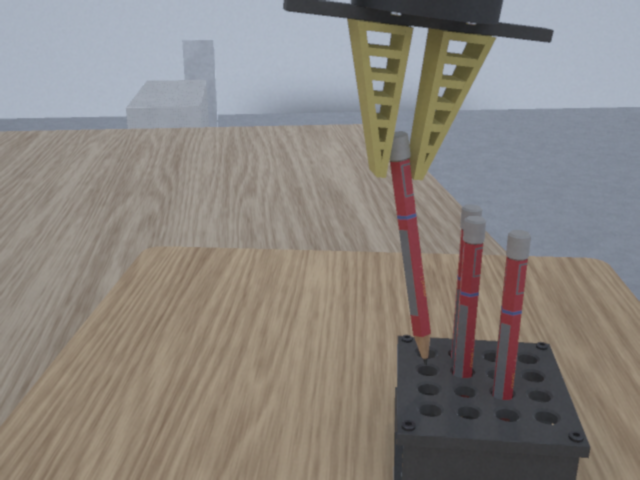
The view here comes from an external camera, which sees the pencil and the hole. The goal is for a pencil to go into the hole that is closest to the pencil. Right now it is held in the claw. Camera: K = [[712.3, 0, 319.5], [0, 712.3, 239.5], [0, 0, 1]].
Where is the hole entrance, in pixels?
(428, 388)
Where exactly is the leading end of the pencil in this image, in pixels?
(426, 364)
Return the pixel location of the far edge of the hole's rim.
(429, 382)
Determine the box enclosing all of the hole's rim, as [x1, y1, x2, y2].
[418, 382, 439, 394]
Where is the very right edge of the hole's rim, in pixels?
(439, 389)
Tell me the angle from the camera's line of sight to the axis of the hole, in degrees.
58°
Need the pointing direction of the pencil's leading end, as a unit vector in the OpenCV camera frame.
[0.16, 0.93, 0.34]
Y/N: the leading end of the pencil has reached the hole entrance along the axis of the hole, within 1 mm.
No
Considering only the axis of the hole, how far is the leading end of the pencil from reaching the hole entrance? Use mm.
10.9 mm
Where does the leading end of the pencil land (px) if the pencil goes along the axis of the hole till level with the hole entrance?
(424, 382)
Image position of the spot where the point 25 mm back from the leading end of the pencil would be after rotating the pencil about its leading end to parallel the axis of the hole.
(428, 322)
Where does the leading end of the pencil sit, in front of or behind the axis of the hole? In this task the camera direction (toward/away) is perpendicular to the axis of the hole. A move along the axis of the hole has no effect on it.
Behind
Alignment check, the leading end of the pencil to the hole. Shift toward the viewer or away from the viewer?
Toward
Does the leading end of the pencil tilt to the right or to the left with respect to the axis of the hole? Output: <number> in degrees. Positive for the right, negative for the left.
10
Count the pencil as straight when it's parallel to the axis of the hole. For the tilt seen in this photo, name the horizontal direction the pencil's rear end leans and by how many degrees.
Left, 10°
